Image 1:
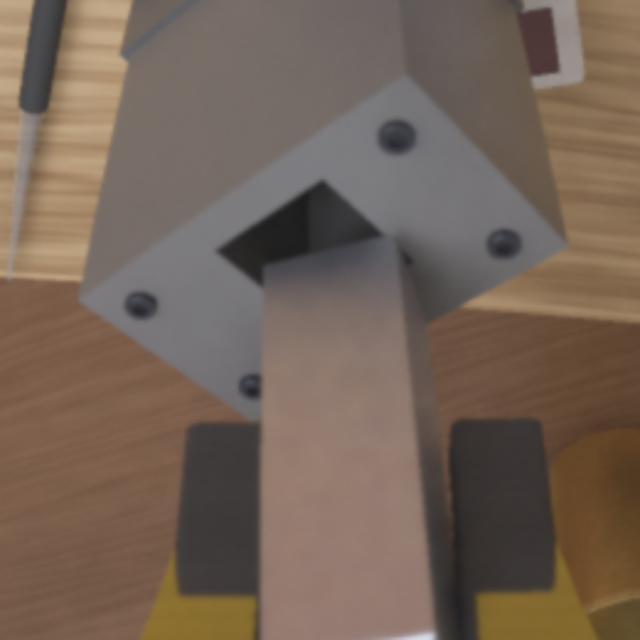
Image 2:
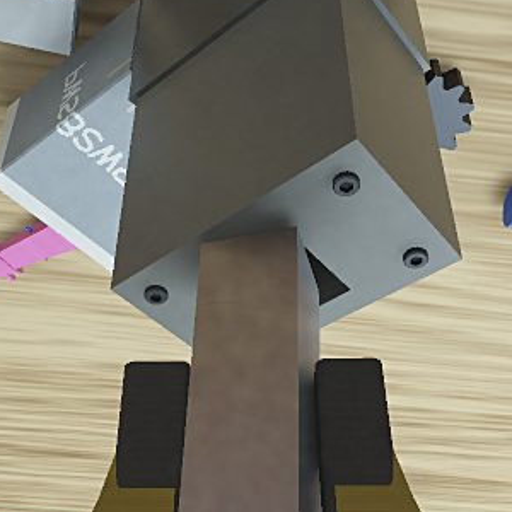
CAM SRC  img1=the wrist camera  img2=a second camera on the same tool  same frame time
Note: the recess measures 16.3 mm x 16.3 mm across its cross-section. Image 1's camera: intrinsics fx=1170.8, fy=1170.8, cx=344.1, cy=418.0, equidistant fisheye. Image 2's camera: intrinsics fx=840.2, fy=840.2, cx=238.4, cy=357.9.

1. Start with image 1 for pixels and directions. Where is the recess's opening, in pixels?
[314, 255]

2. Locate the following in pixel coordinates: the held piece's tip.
[347, 292]

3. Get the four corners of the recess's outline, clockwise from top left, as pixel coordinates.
[213, 250], [322, 178], [414, 261], [307, 324]

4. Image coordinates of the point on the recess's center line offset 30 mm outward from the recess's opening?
[313, 468]

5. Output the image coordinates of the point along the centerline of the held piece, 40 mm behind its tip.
[364, 583]

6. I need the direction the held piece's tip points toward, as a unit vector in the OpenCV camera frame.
[-0.04, -0.76, 0.64]

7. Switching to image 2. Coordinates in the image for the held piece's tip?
[261, 264]

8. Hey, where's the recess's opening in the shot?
[283, 285]

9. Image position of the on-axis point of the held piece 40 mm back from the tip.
[255, 486]

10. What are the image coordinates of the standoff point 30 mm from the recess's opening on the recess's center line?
[287, 437]

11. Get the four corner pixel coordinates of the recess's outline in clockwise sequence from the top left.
[214, 280], [293, 236], [351, 290], [274, 328]

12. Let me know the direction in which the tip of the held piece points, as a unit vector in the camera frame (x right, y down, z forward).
[0.04, -0.81, 0.58]

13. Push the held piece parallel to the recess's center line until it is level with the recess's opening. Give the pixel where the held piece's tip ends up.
[261, 262]

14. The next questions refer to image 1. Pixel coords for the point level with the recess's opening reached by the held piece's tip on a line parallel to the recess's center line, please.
[347, 289]

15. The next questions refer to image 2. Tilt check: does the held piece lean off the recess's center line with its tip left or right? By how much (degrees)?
Right, 2°

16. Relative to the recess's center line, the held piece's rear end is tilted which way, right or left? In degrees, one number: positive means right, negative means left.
-2

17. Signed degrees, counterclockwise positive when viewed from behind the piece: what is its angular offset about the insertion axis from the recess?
-23

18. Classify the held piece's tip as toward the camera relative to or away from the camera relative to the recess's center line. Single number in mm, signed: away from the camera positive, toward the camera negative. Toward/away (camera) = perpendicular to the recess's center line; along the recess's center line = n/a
-6

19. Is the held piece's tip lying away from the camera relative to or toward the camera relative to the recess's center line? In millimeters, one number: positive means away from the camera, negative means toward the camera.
-6

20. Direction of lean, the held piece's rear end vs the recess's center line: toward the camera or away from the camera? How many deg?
Away, 1°

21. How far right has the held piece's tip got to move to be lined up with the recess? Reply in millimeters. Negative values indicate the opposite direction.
4

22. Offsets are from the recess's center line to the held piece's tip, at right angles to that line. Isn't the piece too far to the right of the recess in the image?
No

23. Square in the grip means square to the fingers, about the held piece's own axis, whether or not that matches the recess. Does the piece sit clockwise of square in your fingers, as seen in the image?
No

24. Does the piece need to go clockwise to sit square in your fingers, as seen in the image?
Yes

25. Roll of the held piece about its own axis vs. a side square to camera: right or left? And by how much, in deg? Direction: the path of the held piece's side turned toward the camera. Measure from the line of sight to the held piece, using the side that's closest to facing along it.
Left, 16°

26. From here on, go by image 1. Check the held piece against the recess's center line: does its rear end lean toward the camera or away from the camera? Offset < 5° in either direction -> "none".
none
